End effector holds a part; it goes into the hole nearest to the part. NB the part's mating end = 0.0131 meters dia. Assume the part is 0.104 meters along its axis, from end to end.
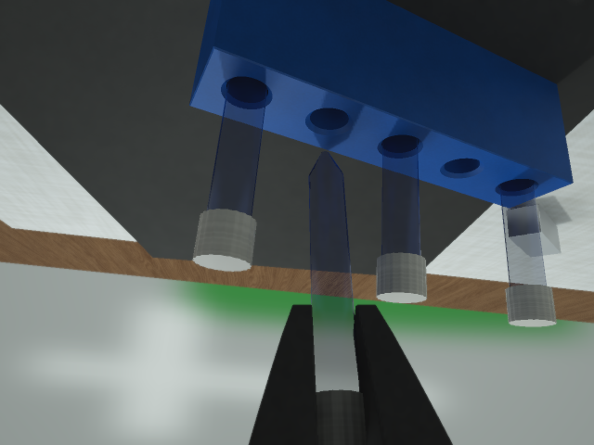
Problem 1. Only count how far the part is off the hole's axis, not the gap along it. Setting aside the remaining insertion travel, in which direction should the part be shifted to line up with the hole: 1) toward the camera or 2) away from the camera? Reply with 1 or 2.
1
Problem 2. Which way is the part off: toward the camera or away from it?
Away from the camera, 18.8 mm.
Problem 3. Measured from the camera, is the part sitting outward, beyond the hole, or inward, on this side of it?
Outward
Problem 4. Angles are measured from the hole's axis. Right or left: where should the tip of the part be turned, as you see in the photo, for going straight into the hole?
right
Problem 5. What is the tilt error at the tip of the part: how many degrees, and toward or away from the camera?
13° away from the camera
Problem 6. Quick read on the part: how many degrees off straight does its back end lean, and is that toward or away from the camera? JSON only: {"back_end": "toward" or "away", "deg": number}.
{"back_end": "toward", "deg": 13}
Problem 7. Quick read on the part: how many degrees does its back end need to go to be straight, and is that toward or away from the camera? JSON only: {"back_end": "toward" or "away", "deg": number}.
{"back_end": "away", "deg": 13}
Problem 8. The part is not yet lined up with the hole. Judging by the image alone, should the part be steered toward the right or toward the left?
Toward the right
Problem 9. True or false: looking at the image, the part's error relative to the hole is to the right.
False
